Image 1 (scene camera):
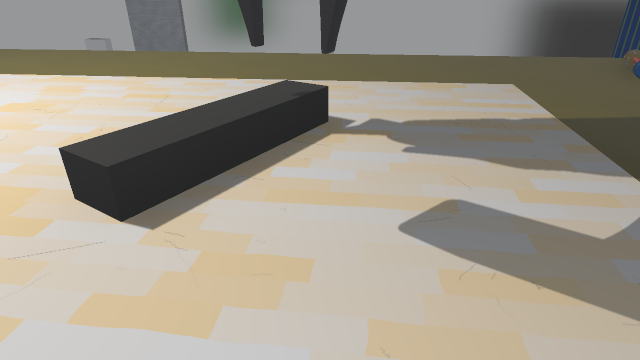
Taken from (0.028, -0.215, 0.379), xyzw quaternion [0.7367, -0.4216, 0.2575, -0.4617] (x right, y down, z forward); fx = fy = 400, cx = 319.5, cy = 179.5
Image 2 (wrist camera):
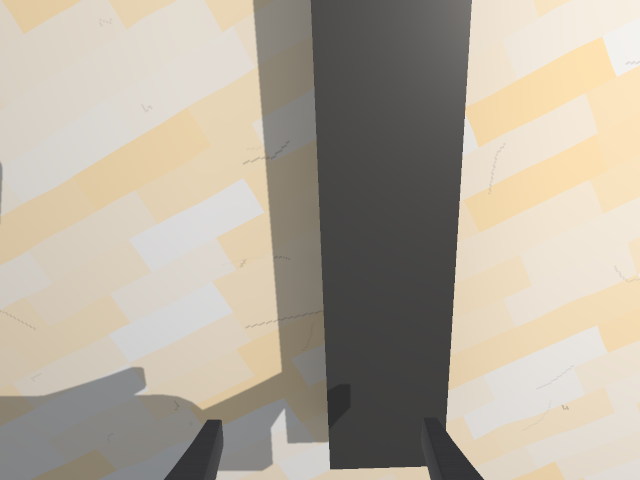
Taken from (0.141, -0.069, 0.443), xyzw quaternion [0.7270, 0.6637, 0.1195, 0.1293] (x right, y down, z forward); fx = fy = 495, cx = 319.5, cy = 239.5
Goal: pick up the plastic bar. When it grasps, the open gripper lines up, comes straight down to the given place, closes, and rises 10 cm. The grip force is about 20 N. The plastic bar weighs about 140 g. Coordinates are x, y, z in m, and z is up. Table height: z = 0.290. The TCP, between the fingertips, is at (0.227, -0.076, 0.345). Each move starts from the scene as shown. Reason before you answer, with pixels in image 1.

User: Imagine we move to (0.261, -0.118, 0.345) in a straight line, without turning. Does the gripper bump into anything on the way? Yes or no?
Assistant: Path of the gripper's tip: (290, 49) to (380, 46)
Height above the table: 0.055 m to 0.055 m
Nothing is in the way.
Answer: No

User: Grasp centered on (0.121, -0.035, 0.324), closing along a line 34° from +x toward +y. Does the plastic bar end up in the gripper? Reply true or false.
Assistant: Open fingertips: (105, 109) and (51, 144)
Their height above the table: 0.034 m
Way in: clear.
Between the pads: nothing. They close 0.008 m short of it.
Answer: false
